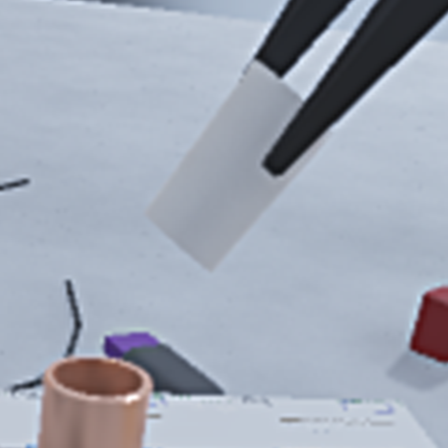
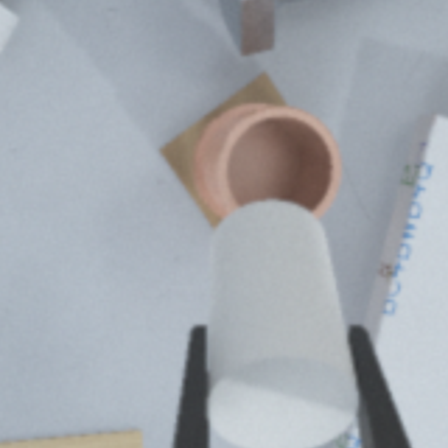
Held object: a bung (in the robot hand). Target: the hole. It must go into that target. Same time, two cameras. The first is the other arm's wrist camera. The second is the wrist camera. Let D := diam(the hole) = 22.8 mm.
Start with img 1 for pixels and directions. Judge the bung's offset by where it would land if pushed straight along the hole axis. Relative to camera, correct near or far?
Far
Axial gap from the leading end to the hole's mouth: 34.8 mm

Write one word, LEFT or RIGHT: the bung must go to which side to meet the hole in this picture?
LEFT

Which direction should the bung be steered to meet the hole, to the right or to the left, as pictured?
It should be steered to the left.
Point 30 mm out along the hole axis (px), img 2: (305, 176)
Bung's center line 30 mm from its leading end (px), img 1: (269, 128)
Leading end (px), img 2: (267, 246)

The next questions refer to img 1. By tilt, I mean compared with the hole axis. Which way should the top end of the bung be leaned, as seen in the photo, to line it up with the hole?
Left

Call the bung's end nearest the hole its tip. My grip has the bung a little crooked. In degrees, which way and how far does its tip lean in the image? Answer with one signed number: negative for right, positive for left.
32°

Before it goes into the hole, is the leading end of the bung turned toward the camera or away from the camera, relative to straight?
toward
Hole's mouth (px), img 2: (279, 171)
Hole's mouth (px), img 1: (98, 377)
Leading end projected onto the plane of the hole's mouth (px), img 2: (244, 229)
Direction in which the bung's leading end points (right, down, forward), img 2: [0.00, -0.75, 0.66]
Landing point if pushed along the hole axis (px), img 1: (155, 386)
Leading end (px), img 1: (177, 242)
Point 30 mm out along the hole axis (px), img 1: (113, 254)

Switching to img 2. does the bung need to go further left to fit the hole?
no

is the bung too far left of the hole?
yes
